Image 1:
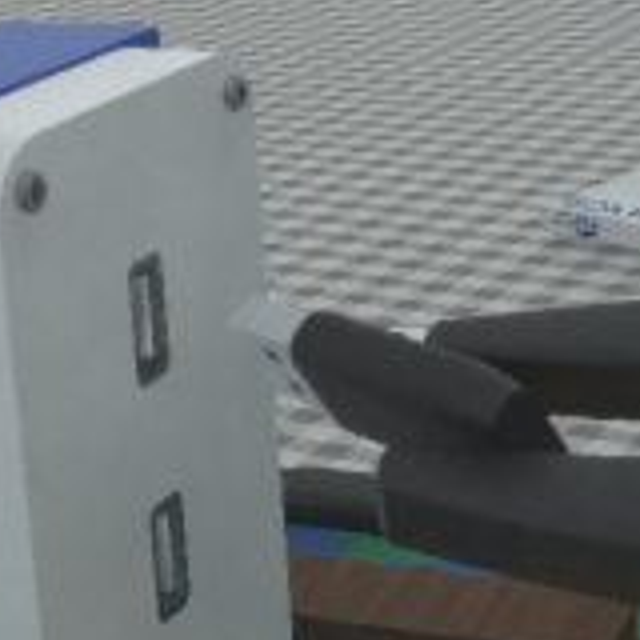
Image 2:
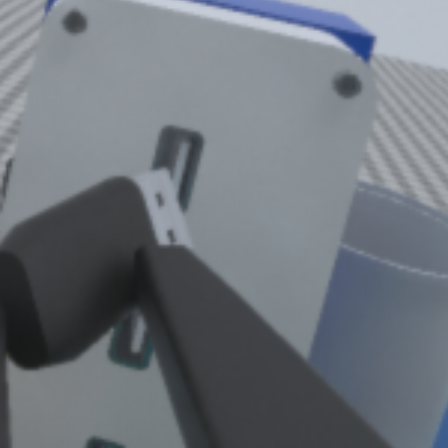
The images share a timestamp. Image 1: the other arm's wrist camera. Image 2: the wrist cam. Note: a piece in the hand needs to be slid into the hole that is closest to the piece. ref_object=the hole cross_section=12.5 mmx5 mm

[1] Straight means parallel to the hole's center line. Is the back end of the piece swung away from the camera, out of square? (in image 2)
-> No
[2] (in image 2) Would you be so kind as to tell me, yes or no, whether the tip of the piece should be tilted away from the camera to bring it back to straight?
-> No
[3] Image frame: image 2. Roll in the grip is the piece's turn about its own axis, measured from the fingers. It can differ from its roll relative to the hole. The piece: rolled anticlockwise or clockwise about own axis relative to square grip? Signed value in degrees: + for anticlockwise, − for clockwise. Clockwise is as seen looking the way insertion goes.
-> 20
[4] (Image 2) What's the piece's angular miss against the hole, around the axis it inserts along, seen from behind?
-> 33 degrees counterclockwise
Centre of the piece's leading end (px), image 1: [264, 343]
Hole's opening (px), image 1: [149, 319]
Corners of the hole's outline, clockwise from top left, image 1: [133, 273], [156, 260], [164, 364], [142, 379]
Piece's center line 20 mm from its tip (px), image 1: [384, 388]
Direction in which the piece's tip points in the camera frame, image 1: [-0.62, -0.17, 0.76]
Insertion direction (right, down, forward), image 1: [-0.89, -0.06, 0.45]
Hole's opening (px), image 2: [174, 170]
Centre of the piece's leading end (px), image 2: [167, 210]
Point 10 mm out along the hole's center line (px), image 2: [176, 193]
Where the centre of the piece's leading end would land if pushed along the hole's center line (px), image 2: [165, 172]
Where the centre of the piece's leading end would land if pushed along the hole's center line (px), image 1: [144, 330]
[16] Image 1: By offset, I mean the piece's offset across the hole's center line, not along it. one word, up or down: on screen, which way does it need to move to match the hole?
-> up
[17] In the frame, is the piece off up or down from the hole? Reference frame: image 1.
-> down
